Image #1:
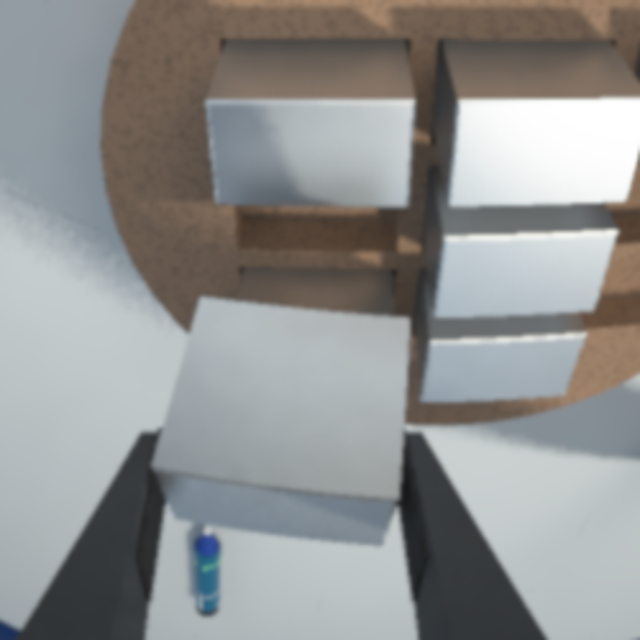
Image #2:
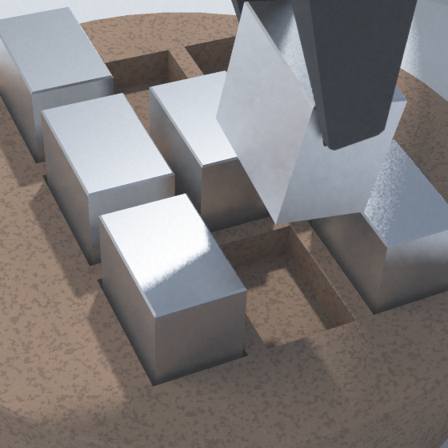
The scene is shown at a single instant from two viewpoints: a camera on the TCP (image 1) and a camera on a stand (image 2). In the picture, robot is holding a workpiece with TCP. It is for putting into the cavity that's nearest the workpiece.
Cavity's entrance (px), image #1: [317, 210]
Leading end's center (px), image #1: [304, 343]
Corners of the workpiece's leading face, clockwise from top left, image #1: [204, 296], [406, 317], [394, 381], [215, 362]
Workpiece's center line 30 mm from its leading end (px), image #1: [280, 481]
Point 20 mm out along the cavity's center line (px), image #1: [313, 265]
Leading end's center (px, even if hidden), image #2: [288, 165]
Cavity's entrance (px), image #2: [279, 284]
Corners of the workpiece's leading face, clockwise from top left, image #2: [217, 120], [298, 113], [360, 211], [276, 224]
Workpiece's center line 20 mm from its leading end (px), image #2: [307, 104]
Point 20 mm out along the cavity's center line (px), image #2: [284, 232]
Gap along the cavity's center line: 44.3 mm
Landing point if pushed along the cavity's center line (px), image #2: [276, 287]
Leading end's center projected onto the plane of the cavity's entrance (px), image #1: [313, 206]
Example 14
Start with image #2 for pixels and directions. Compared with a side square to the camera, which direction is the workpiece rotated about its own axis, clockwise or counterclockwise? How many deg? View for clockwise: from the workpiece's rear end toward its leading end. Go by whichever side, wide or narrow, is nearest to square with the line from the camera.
Counterclockwise, 36 degrees
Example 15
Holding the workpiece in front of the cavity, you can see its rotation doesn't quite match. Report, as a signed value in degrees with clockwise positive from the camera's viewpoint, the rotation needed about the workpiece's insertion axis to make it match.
-2 degrees
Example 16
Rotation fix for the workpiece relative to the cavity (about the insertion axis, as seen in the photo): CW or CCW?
CCW
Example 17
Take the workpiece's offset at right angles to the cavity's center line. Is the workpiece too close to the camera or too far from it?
Too close
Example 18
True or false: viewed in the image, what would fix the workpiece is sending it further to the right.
True
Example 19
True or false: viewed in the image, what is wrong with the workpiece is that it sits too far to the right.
False
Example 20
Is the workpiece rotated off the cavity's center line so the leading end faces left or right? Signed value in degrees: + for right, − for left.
-9
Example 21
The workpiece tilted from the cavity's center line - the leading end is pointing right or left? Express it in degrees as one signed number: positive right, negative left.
-9
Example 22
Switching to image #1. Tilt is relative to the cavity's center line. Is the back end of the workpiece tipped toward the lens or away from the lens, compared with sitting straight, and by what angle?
Away from the lens, 8°
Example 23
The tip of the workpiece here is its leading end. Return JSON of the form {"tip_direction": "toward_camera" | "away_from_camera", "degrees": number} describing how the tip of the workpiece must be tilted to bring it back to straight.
{"tip_direction": "away_from_camera", "degrees": 8}
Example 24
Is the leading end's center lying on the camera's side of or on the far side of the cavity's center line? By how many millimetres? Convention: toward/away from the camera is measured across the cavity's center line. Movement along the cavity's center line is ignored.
Camera's side, 1.3 mm
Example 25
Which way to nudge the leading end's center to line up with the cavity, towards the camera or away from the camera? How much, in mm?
Away, 1.3 mm
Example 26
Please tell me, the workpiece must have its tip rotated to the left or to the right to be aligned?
To the left.
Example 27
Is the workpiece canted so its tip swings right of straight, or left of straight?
Right
